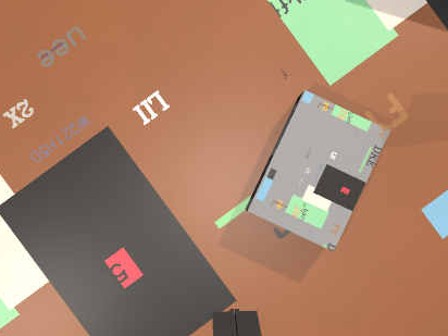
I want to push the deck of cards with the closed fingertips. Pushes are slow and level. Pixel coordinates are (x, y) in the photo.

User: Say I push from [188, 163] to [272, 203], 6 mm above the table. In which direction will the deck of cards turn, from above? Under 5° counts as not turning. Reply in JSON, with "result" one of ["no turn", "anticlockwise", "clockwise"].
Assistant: {"result": "anticlockwise"}
